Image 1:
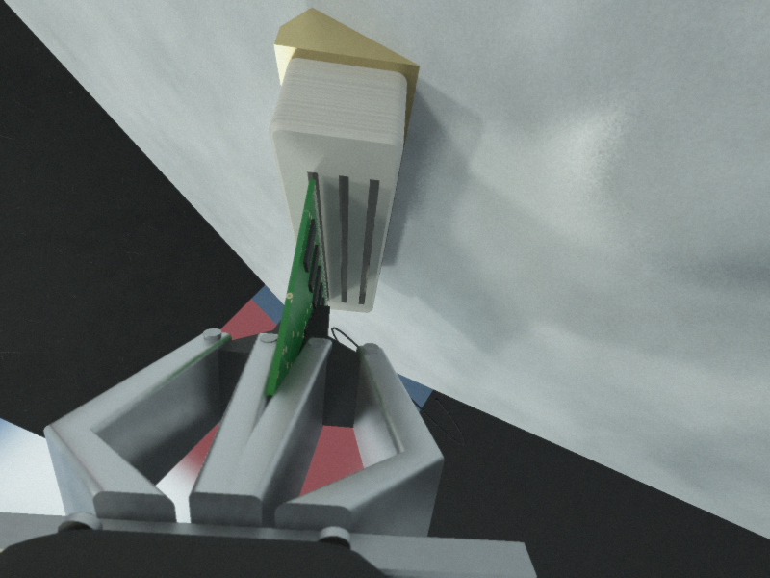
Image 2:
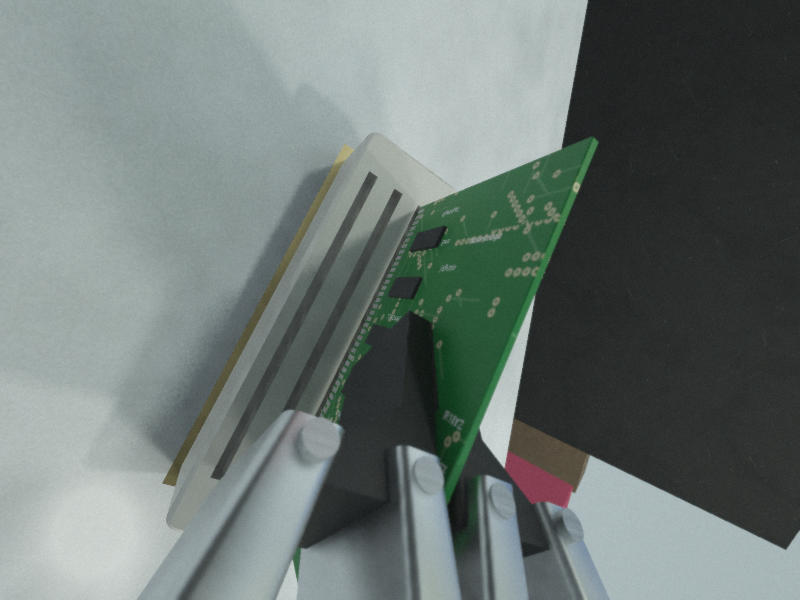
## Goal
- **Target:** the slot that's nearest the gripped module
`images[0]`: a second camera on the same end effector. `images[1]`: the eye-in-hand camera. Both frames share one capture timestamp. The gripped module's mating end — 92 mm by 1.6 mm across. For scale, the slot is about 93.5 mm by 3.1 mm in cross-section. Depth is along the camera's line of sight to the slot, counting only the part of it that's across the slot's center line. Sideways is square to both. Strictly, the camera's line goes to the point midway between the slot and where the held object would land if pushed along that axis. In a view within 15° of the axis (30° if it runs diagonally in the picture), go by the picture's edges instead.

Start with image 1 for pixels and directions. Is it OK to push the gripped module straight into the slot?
Yes. It's lined up and straight, so slide it straight in.
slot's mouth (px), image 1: x=321, y=255
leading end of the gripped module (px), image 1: x=321, y=258
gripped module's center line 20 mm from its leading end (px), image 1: x=314, y=304
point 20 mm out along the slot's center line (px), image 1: x=314, y=300
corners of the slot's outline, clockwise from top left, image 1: x=307, y=173, x=317, y=175, x=329, y=300, x=323, y=300
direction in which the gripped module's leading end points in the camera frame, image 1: [0.06, -0.90, 0.43]
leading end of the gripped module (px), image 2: x=356, y=344
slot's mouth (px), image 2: x=355, y=343
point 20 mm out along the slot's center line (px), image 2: x=379, y=355
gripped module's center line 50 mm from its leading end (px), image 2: x=445, y=388
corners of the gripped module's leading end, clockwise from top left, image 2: x=417, y=213, x=421, y=216, x=289, y=490, x=283, y=488
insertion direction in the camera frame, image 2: [-0.40, -0.05, 0.91]
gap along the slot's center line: 1.7 mm
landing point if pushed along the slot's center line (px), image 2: x=355, y=343
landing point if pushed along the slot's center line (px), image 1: x=322, y=255
